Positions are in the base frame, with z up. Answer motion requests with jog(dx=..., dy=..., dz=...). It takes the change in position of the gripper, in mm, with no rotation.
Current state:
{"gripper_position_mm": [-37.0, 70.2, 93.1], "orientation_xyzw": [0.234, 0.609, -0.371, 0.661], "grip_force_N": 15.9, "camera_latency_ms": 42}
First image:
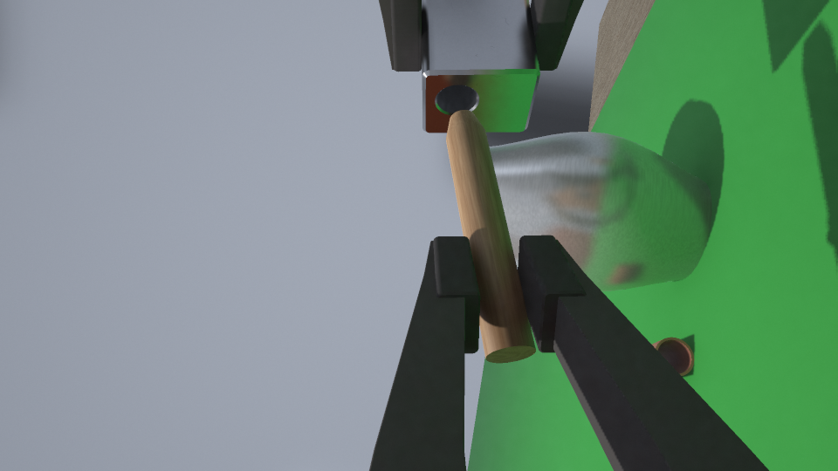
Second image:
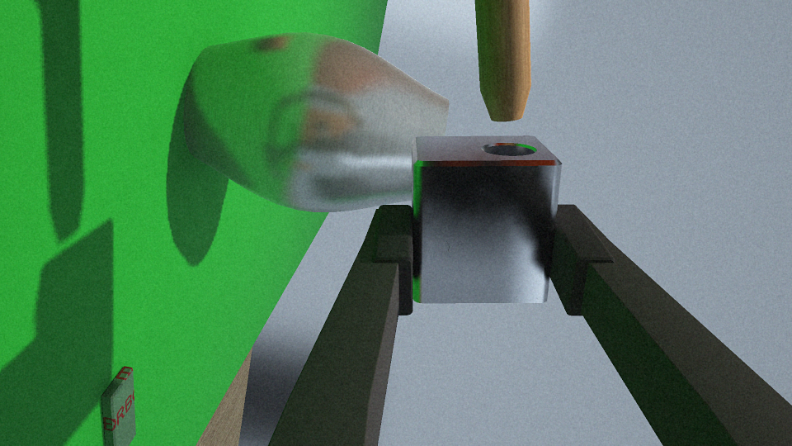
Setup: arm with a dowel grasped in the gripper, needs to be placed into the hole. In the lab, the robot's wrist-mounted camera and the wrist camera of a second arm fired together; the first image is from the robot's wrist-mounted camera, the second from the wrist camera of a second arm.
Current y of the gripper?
70.2
